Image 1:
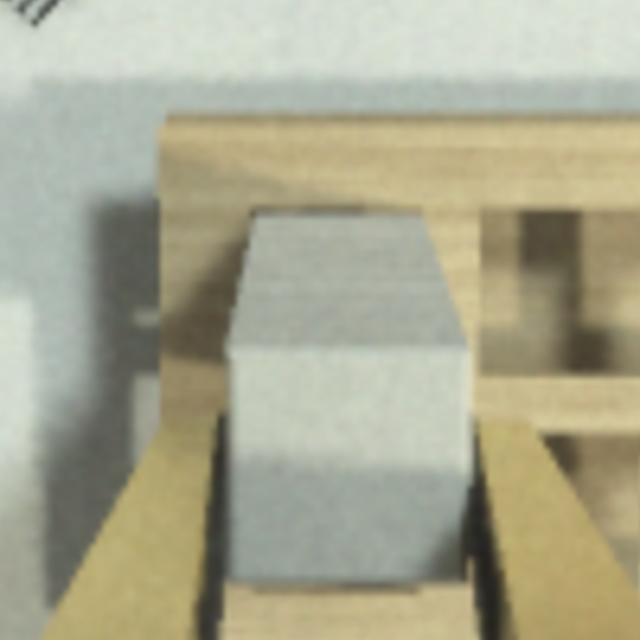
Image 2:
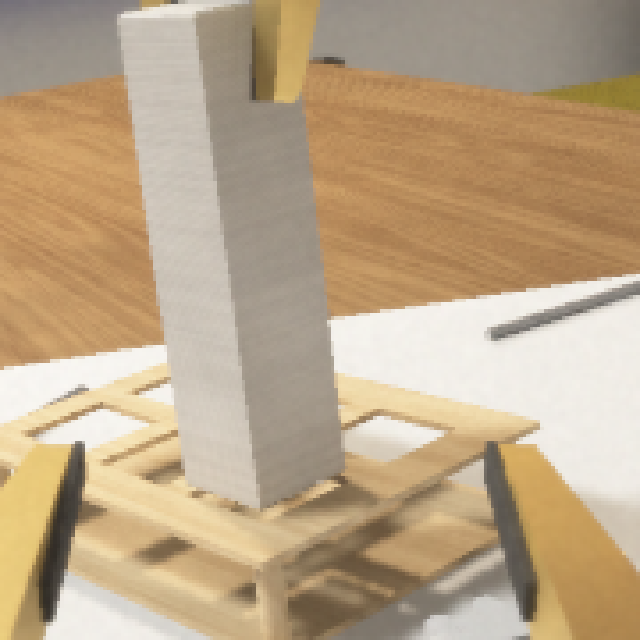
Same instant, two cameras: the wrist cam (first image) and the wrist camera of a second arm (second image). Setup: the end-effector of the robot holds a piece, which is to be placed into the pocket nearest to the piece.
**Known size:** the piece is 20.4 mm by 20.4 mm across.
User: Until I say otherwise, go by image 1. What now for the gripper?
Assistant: It's lined up and straight, so push it straight in.
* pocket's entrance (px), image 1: (337, 294)
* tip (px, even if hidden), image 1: (339, 294)
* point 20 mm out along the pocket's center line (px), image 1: (339, 324)
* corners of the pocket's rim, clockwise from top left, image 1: (251, 209), (423, 209), (421, 377), (252, 377)
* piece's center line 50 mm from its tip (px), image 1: (343, 381)
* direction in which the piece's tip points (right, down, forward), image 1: [0.00, -0.19, 0.98]
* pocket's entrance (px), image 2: (268, 487)
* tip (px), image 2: (266, 479)
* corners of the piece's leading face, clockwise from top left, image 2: (191, 486), (270, 451), (341, 473), (261, 511)
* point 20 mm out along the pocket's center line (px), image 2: (254, 382)
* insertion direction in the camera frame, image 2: [0.12, 0.94, 0.32]
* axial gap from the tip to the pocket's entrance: 1.4 mm
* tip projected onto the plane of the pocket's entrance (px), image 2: (267, 487)
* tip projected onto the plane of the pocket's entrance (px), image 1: (338, 292)
